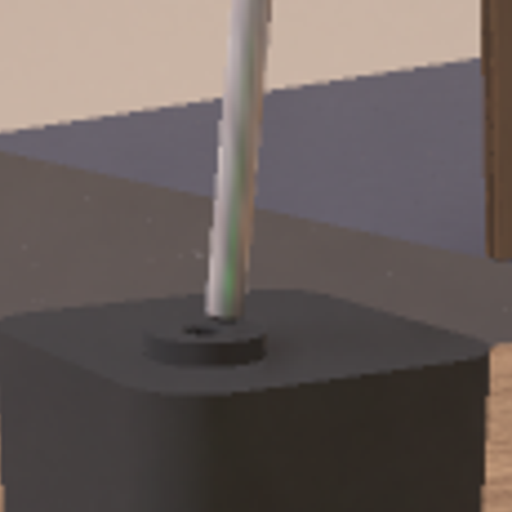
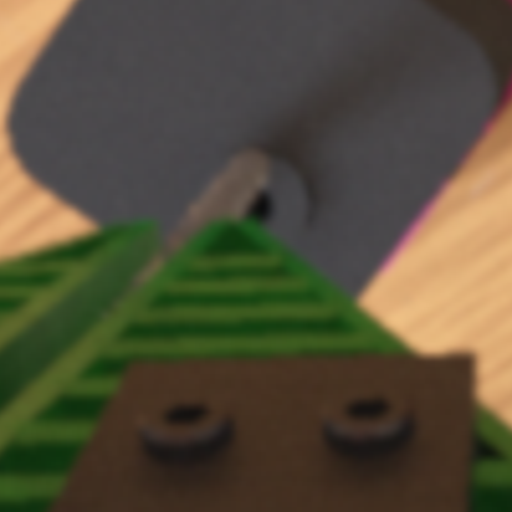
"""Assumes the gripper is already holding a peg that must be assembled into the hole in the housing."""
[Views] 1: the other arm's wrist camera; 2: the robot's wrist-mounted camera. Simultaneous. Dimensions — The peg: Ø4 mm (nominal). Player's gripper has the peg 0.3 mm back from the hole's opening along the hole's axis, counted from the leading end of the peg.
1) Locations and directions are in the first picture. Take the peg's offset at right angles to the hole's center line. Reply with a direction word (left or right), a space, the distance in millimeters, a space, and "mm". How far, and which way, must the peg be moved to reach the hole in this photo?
left 1.9 mm

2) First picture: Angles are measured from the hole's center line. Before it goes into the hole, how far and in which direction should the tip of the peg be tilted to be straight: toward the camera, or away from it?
3° toward the camera

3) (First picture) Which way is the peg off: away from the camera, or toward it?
away

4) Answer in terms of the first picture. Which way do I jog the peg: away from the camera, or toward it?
toward

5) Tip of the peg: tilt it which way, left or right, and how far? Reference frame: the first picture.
5° to the right
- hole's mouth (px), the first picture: (205,330)
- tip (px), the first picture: (224,319)
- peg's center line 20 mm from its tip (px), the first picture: (241,126)
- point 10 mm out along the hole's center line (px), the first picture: (205,232)
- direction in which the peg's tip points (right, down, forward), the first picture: [-0.09, 0.92, 0.38]
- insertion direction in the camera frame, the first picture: [-0.01, 0.94, 0.34]
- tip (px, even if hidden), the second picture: (252,165)
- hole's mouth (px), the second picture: (253,206)
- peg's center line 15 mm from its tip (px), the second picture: (229,195)
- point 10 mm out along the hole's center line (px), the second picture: (229,226)
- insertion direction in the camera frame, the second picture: [0.04, -0.19, 0.98]
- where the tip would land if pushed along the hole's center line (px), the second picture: (252,165)
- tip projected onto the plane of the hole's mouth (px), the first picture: (224,322)

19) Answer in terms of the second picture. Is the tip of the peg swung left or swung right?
It's swung left.

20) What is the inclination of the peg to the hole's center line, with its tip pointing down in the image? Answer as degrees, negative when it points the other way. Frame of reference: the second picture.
-1
